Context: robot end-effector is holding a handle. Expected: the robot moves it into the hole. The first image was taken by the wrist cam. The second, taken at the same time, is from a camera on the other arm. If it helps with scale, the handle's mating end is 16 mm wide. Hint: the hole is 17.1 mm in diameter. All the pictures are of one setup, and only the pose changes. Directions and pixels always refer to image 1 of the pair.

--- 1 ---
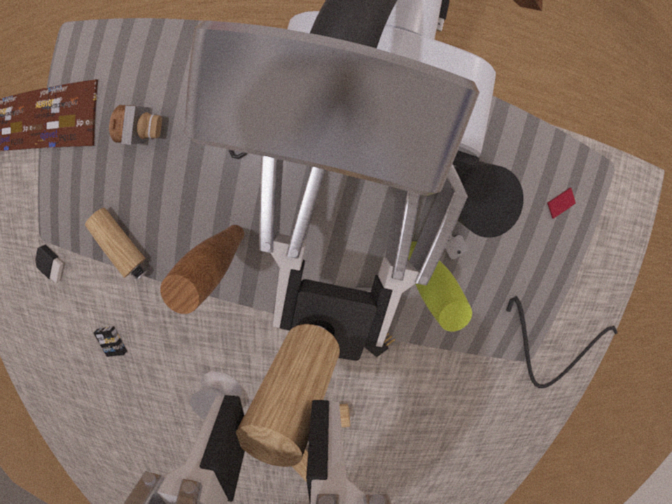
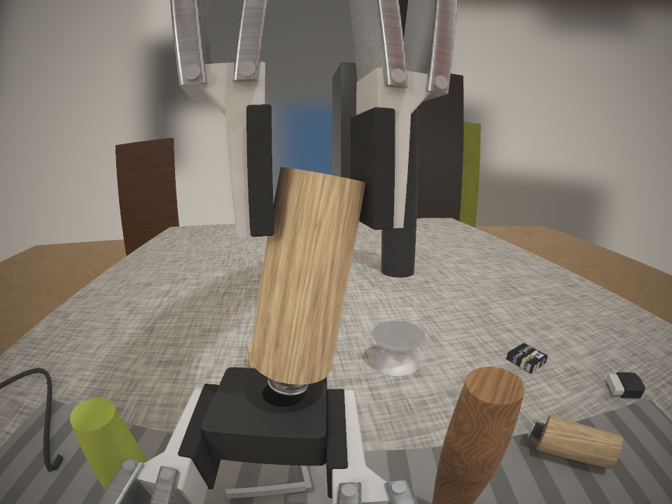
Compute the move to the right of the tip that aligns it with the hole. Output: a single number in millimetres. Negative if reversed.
+1.7
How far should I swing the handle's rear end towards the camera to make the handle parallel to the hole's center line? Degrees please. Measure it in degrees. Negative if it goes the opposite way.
+2

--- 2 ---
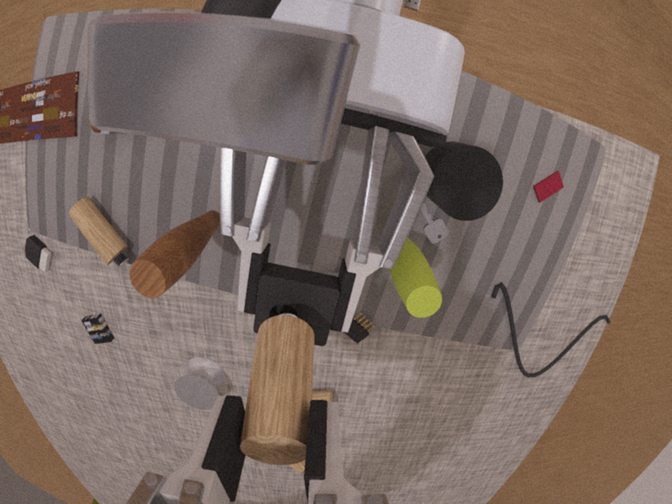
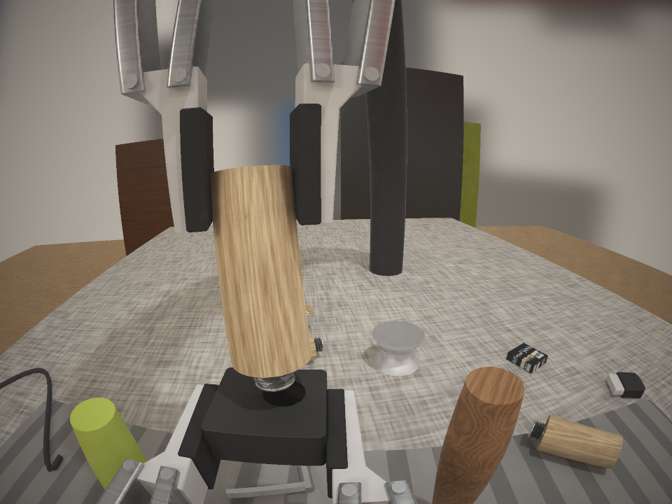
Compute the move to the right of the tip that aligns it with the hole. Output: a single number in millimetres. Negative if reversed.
-2.9
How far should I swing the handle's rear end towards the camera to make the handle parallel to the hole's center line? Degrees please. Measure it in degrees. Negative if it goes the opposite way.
+6

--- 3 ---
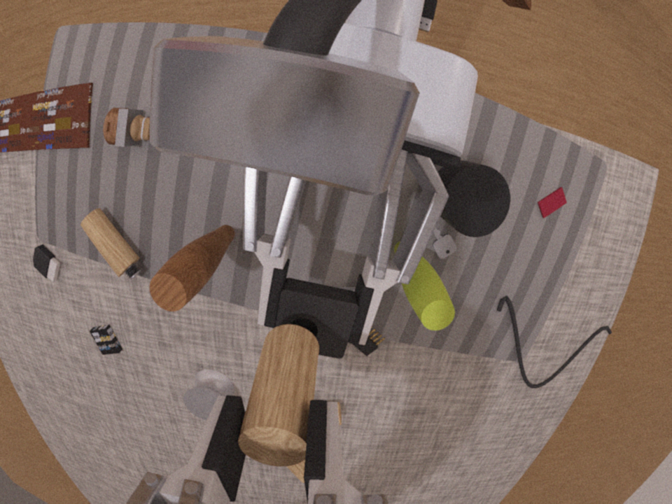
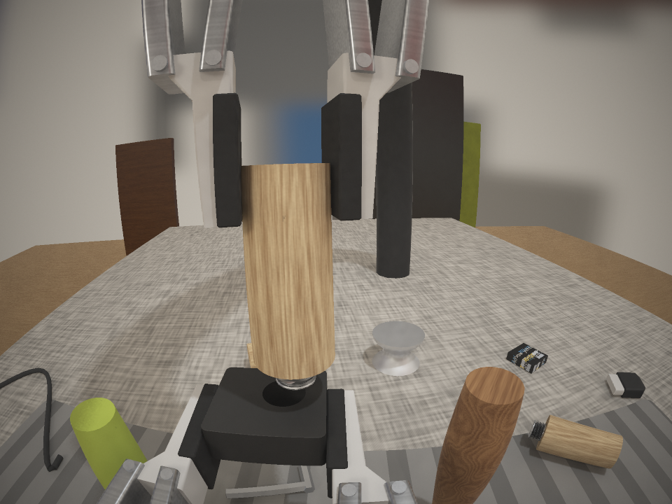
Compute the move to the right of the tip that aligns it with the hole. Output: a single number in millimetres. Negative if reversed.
+5.1
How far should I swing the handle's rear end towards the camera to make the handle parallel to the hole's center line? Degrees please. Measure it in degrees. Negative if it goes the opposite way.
0
